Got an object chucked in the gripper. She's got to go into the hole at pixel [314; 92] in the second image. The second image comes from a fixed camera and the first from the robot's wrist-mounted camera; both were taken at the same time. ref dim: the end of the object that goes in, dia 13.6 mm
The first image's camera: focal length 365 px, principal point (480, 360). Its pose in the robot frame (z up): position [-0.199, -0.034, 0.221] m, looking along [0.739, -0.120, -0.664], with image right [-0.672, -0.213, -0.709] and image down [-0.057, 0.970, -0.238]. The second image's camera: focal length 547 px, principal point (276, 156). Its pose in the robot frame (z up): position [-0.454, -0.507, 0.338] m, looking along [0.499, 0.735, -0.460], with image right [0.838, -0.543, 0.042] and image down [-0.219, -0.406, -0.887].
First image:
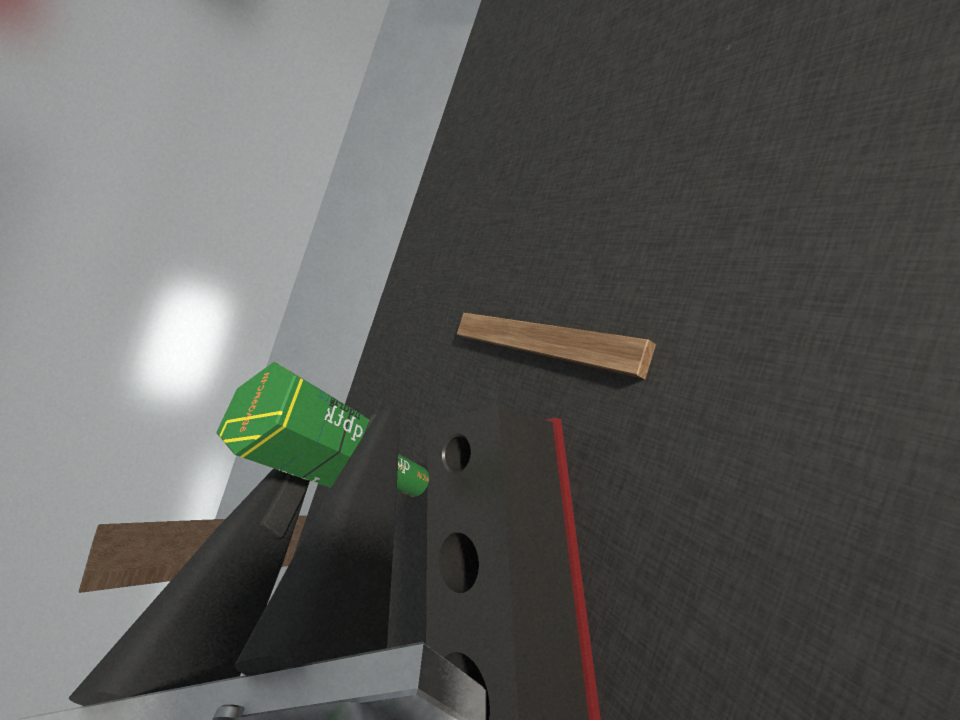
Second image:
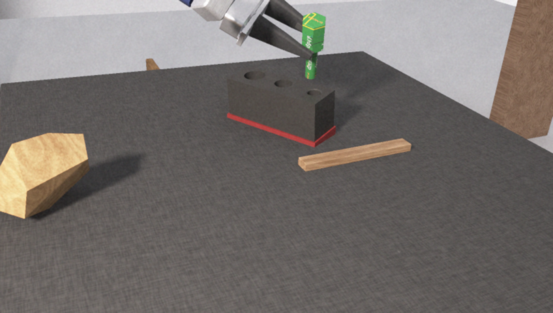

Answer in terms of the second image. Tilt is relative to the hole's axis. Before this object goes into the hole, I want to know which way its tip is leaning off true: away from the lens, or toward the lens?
Away from the lens
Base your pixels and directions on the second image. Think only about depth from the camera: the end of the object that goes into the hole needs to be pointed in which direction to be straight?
Toward the camera
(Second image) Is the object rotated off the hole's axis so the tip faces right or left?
Left
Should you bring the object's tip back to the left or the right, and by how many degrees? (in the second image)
The right, 2°
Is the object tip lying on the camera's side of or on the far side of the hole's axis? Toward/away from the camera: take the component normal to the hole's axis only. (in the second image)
Far side
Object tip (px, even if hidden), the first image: (417, 481)
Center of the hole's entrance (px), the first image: (455, 453)
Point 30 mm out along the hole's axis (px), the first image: (407, 447)
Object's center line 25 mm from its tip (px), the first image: (383, 465)
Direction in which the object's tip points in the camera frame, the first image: [0.41, 0.51, 0.75]
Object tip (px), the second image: (310, 75)
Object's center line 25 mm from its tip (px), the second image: (311, 60)
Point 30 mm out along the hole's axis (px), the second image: (314, 69)
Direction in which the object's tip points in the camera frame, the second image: [0.00, 0.63, 0.78]
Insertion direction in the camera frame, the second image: [0.02, 0.84, 0.54]
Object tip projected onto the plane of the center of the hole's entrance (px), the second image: (310, 86)
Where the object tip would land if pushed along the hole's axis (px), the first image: (439, 482)
